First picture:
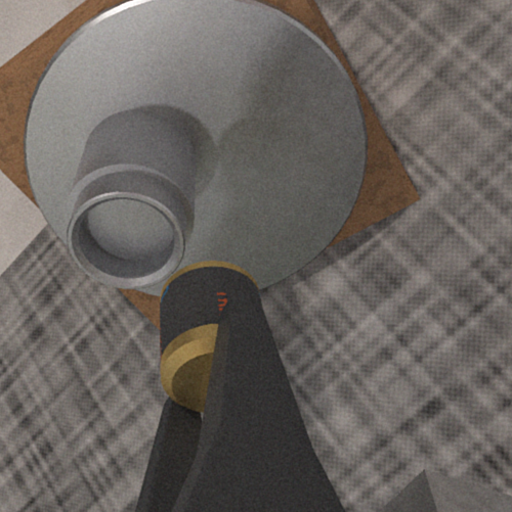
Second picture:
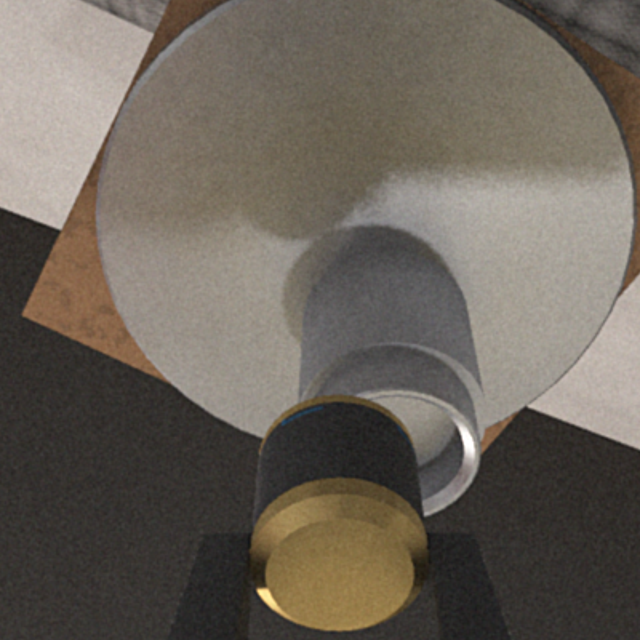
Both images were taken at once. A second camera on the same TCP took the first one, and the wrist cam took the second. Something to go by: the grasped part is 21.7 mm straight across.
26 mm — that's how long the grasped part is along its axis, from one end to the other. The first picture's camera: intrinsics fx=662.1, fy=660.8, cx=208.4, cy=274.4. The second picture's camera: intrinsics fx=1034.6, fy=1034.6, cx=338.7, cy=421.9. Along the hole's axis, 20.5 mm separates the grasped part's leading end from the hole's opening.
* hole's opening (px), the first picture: (125, 244)
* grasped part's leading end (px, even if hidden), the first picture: (209, 293)
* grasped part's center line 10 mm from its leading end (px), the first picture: (212, 325)
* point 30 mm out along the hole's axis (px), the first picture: (111, 326)
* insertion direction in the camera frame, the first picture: [0.00, -0.61, 0.79]
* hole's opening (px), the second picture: (394, 459)
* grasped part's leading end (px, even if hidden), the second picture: (337, 452)
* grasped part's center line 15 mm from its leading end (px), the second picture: (338, 519)
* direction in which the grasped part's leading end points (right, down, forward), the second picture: [-0.01, -0.55, 0.84]
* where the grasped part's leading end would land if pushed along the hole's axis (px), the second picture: (337, 369)
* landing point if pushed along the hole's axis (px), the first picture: (209, 240)

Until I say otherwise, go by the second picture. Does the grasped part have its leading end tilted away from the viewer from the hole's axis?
yes

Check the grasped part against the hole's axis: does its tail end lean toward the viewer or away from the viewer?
toward

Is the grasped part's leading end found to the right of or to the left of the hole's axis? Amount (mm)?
9 mm left

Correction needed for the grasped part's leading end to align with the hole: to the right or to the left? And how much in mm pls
9 mm right

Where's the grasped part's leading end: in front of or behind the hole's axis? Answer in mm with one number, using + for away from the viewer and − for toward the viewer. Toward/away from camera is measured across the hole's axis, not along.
-19

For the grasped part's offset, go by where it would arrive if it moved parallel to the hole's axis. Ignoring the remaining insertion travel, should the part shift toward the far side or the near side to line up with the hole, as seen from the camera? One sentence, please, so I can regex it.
It should shift toward the far side.

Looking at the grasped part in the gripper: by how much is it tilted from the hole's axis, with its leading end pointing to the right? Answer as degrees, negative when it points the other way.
-0.9

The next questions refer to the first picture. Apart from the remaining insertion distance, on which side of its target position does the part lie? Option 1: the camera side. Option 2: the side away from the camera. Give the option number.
1

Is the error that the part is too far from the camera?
No
